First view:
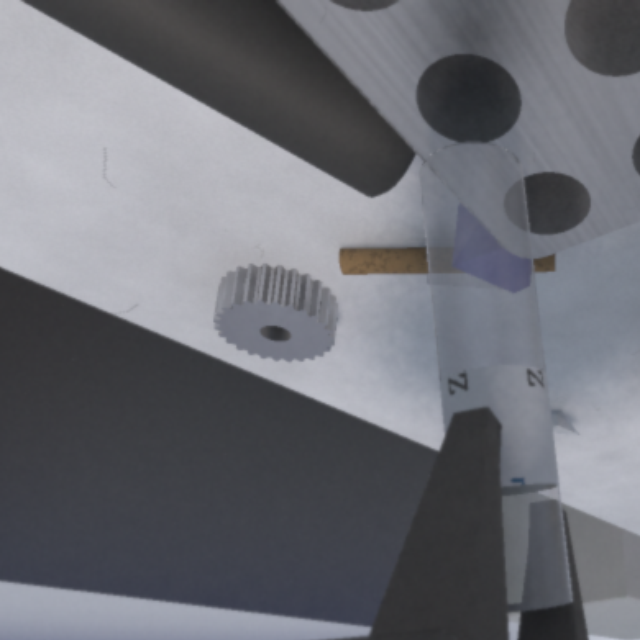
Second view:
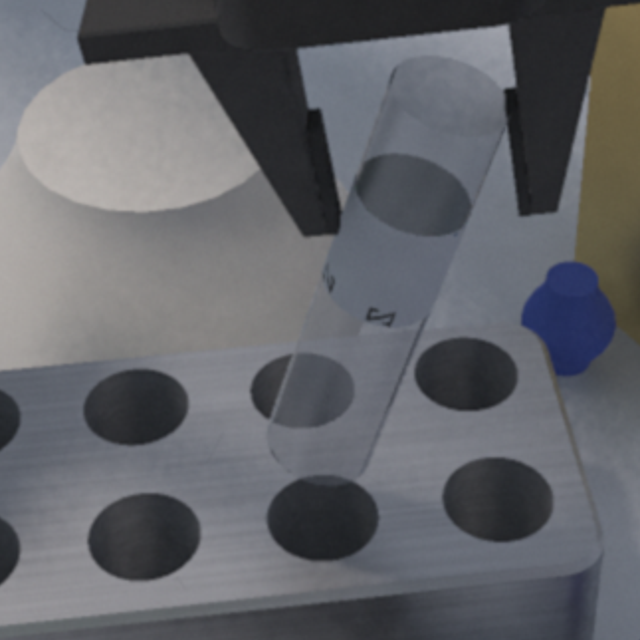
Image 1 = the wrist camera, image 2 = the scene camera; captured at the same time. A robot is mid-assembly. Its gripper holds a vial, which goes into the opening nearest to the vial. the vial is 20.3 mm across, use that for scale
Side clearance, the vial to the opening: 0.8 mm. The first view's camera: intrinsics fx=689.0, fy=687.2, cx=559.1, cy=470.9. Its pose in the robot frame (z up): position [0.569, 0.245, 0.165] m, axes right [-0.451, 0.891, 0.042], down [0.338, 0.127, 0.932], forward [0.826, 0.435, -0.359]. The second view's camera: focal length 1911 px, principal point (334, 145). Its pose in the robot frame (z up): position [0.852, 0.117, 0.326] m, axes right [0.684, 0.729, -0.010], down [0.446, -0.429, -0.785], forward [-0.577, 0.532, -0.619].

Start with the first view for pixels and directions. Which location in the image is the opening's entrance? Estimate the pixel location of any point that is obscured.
(469, 102)
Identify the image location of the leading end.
(470, 169)
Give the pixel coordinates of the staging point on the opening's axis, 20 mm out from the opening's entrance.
(468, 176)
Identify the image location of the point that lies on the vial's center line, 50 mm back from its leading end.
(497, 417)
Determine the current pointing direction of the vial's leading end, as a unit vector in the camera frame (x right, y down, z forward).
[-0.11, -0.99, 0.11]
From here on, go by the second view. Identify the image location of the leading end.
(317, 446)
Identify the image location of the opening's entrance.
(322, 517)
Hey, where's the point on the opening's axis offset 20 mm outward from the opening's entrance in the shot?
(321, 445)
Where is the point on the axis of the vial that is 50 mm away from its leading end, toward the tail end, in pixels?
(390, 255)
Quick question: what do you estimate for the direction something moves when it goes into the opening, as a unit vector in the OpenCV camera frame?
[0.01, 0.79, 0.62]
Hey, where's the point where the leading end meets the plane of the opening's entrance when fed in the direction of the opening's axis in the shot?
(319, 514)
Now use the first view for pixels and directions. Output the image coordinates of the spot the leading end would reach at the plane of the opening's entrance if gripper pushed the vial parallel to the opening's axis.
(471, 98)
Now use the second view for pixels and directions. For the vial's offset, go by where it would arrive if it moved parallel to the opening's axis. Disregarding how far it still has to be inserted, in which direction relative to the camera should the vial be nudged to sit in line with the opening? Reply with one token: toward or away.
toward
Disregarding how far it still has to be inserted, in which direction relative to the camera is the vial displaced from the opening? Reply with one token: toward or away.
away
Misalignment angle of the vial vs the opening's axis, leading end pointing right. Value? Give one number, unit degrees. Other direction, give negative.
-15
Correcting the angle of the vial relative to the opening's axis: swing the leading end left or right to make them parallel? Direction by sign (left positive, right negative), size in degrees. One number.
-15
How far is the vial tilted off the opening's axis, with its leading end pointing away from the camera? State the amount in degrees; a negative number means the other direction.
1
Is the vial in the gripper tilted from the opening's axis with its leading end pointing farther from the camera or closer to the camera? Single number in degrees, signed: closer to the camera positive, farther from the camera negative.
-1
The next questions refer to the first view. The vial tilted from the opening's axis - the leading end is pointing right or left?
Left
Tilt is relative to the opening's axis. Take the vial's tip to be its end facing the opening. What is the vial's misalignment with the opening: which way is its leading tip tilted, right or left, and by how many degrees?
Left, 6 degrees
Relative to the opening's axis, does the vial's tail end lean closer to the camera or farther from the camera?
Farther
